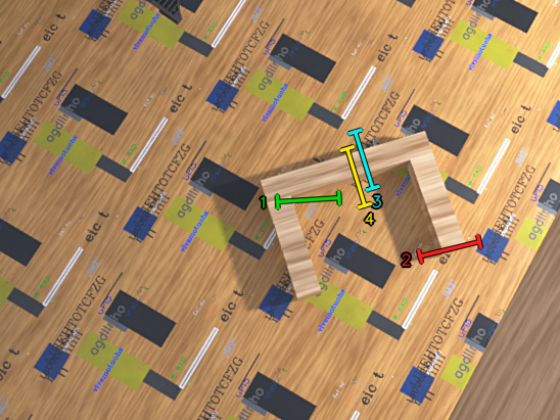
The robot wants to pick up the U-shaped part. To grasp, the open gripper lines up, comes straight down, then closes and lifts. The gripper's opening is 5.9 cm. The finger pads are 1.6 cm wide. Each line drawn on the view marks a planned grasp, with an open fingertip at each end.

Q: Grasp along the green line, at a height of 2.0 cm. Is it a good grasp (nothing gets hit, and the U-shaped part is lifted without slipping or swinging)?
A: No
